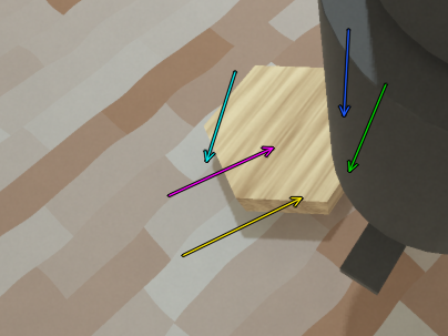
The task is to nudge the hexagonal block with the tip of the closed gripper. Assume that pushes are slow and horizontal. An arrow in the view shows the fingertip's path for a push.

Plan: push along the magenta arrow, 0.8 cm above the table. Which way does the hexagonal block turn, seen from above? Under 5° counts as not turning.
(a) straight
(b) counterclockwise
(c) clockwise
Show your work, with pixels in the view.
The push goes from (168, 195) to (272, 148).
In the view, it goes mostly right.
The center of mass is at (291, 138).
The push's line passes through the center of mass.
Pushing right, through the center of mass, slides it with almost no turn.
Answer: a
